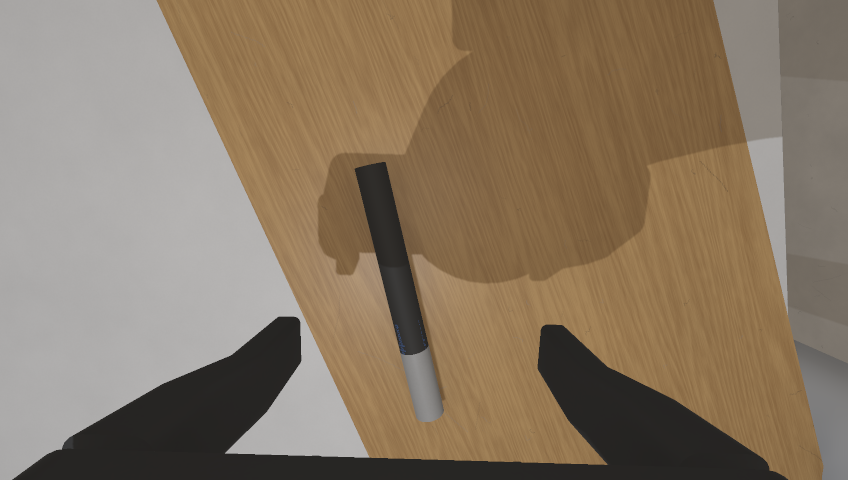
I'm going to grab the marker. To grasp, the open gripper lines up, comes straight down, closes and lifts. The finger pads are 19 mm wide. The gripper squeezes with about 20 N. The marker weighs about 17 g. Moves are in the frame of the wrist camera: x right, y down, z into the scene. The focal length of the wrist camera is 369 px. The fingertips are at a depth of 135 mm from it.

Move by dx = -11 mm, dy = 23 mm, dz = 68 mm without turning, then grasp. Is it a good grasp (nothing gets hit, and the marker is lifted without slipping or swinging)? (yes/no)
yes
